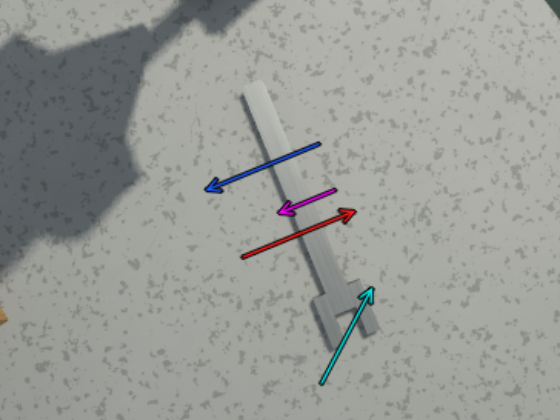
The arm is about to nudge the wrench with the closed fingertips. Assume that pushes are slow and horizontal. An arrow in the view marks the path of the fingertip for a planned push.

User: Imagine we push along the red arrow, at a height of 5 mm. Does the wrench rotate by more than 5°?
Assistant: Yes
